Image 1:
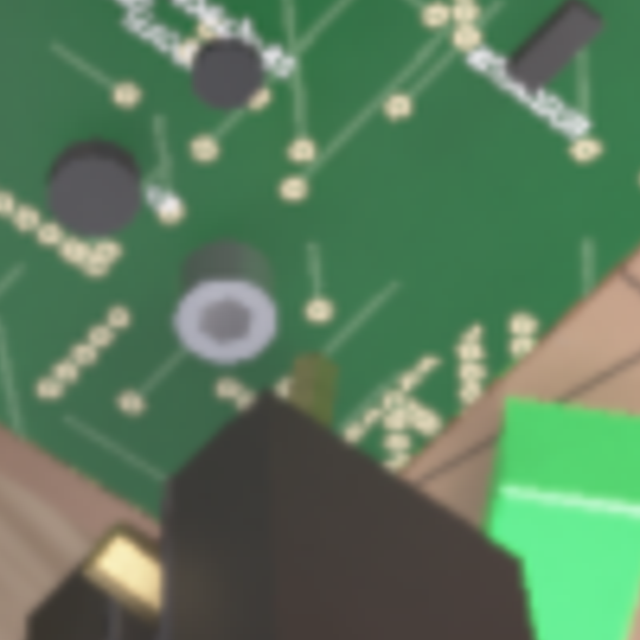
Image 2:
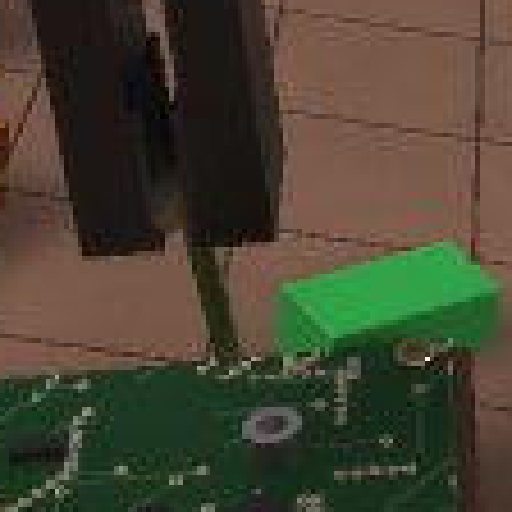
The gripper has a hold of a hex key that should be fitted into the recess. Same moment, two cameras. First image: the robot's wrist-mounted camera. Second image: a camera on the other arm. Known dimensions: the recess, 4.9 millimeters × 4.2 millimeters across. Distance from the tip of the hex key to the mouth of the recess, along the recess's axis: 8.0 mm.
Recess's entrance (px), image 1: (226, 321)
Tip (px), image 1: (314, 371)
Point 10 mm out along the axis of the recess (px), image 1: (227, 395)
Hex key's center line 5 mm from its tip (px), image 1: (310, 403)
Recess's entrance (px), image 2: (271, 424)
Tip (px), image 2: (230, 360)
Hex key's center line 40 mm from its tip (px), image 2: (174, 145)
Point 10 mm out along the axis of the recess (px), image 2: (262, 366)
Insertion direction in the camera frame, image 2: [0.10, 0.89, 0.45]
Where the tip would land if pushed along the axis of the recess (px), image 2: (238, 406)
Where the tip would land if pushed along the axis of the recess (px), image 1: (310, 313)
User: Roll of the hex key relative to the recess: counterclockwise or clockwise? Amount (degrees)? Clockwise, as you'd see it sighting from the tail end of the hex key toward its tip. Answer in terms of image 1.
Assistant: Hard to tell from this view: probably between 33° clockwise and 5° counterclockwise. I'd look again from closer, or from another side.
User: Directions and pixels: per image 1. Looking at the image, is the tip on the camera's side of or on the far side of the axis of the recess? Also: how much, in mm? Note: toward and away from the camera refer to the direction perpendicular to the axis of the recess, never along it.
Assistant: 0 mm
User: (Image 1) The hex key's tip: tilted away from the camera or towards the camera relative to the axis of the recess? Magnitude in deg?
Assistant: Can't tell exactly from this view: somewhere between 18° towards and 12° away. A closer look or another angle would help.
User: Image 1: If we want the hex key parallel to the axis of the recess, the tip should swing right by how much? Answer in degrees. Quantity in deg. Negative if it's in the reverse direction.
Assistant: -6
